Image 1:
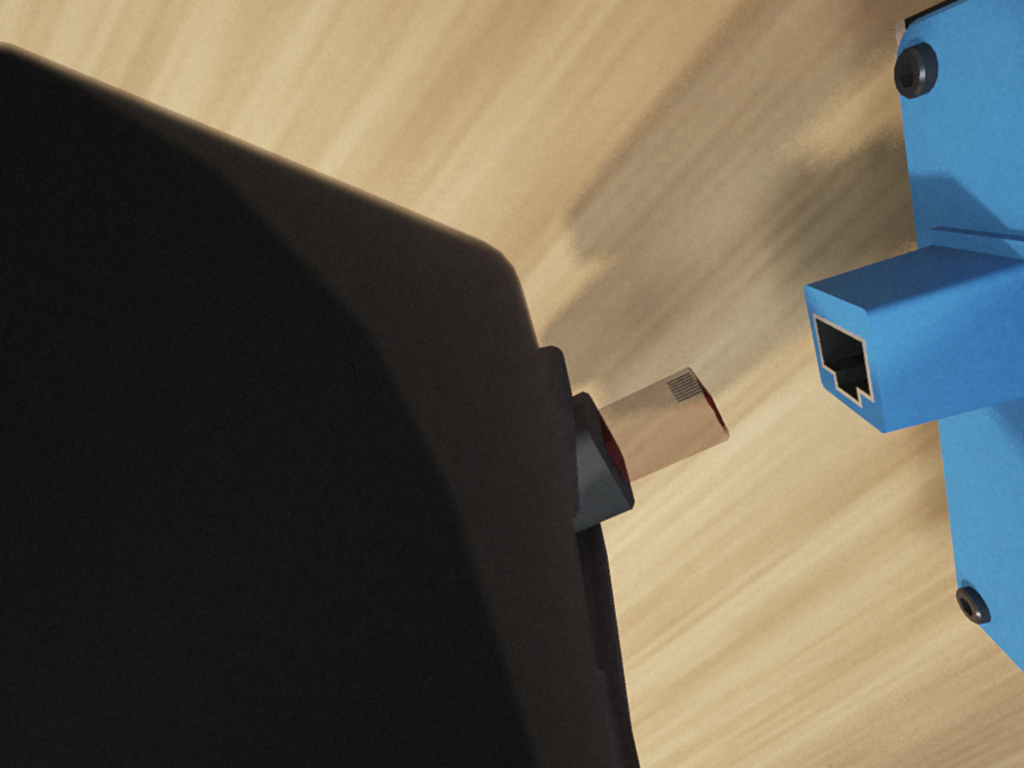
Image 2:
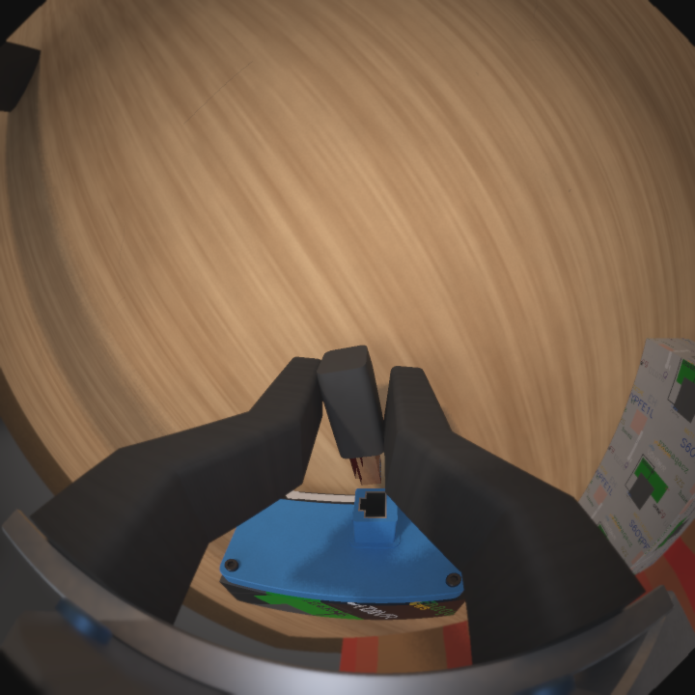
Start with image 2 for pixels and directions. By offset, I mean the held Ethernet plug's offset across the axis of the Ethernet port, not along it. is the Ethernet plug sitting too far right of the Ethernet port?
no

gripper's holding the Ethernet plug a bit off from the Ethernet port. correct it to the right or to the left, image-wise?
to the right

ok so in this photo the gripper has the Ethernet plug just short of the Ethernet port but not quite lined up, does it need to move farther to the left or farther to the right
farther to the right

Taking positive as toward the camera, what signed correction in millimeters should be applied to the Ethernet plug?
+1 mm

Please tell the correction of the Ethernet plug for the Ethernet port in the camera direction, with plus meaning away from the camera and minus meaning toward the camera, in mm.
-1 mm

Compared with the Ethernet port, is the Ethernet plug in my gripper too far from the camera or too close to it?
It's too far from the camera.

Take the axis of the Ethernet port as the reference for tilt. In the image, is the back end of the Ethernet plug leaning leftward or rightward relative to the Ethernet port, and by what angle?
Leftward, 10°

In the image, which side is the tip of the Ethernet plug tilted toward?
Right

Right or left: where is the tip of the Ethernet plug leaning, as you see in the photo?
right
